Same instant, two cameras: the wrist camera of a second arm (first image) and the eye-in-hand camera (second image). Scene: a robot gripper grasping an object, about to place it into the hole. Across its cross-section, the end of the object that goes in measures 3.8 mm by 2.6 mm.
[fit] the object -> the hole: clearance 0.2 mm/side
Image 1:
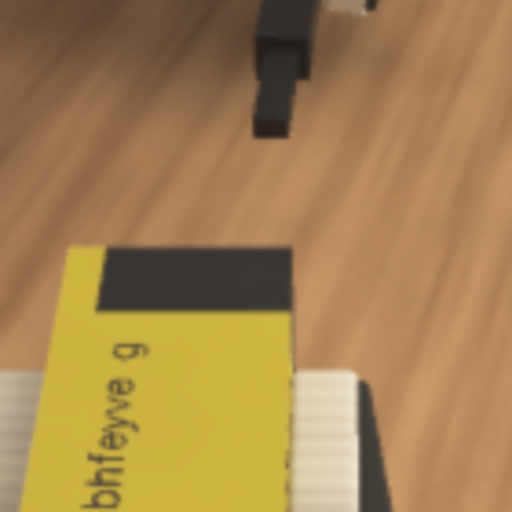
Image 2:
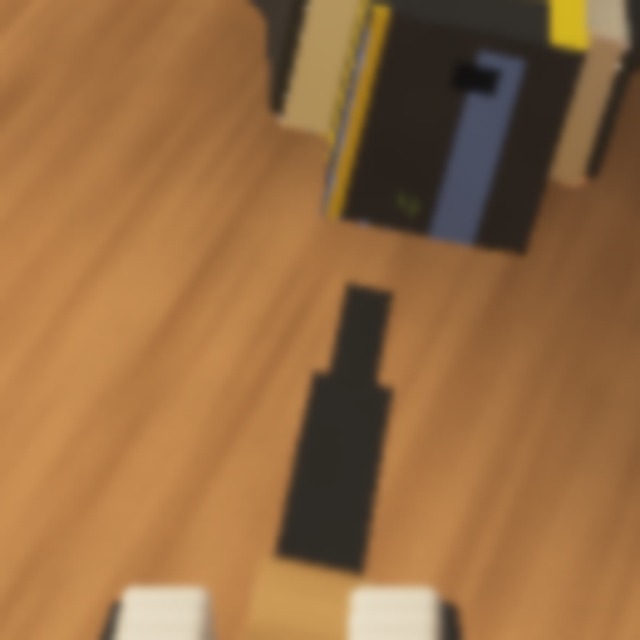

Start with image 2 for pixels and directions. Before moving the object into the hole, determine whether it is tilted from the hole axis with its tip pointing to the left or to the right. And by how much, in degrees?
3° right
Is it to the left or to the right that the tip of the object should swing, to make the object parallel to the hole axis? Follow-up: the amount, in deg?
3° left
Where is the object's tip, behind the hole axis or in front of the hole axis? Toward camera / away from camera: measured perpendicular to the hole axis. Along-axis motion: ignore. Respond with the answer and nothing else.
Behind
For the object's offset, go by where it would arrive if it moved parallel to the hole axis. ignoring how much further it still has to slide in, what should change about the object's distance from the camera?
make it closer
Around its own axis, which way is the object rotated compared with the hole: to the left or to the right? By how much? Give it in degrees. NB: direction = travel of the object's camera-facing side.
0°
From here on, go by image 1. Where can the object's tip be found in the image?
(270, 129)
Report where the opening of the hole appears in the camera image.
(175, 288)
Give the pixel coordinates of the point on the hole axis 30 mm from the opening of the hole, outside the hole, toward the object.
(197, 102)
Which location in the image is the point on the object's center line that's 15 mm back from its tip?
(282, 54)
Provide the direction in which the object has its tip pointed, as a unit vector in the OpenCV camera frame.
[-0.06, 0.65, -0.75]
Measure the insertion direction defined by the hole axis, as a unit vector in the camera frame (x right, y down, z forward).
[0.00, 0.66, -0.75]
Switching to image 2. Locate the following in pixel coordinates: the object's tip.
(367, 299)
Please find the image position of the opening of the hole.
(475, 79)
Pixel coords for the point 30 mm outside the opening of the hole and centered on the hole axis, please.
(471, 269)
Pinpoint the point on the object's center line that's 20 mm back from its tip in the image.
(337, 458)
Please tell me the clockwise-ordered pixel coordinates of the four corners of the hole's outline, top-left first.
(456, 60), (502, 69), (494, 97), (449, 88)
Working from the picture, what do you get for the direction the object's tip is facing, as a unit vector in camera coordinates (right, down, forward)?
[0.06, -0.66, 0.75]
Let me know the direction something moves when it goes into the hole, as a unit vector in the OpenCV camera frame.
[0.00, -0.66, 0.75]
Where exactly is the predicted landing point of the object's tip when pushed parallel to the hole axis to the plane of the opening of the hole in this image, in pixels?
(384, 100)
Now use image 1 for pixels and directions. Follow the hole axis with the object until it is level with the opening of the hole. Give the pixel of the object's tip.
(260, 323)
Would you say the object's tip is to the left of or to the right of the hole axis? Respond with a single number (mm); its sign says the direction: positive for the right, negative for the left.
+7.9
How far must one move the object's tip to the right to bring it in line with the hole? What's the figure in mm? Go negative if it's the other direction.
-7.9
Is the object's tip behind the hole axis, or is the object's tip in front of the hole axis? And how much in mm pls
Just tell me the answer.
3.3 mm behind
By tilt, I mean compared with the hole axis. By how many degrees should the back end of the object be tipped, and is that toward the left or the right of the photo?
3°, toward the left.
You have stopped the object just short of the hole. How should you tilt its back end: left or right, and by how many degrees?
Left, 3°
